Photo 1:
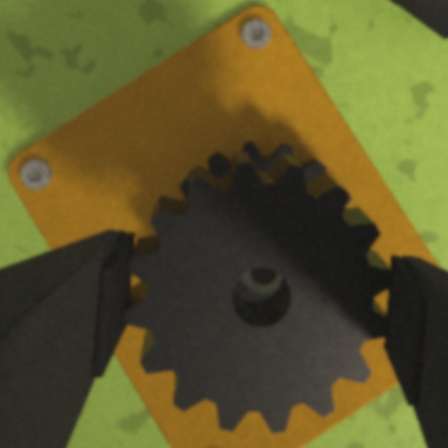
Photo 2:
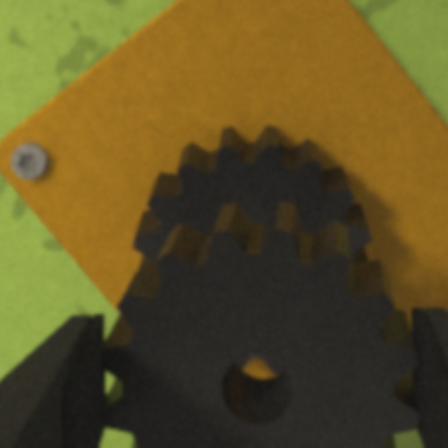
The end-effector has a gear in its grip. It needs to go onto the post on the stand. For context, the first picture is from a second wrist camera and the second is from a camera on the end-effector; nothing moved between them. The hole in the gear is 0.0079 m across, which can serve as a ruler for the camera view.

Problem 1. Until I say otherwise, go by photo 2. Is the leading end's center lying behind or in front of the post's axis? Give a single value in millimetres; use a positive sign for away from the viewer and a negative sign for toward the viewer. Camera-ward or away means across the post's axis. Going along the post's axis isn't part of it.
0.0

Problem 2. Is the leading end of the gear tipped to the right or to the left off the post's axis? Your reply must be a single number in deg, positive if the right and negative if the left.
+4

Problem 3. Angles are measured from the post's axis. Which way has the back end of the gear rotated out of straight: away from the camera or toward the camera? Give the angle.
Toward the camera, 4°
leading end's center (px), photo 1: (255, 274)
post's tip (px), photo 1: (263, 271)
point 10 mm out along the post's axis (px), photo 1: (264, 286)
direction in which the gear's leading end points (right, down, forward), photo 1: [-0.06, 0.01, 1.00]
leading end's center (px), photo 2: (263, 346)
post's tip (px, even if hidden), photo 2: (252, 333)
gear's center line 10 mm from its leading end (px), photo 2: (257, 386)
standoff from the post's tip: 3.1 mm
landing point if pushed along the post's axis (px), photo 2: (262, 334)
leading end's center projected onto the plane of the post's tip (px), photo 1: (255, 270)
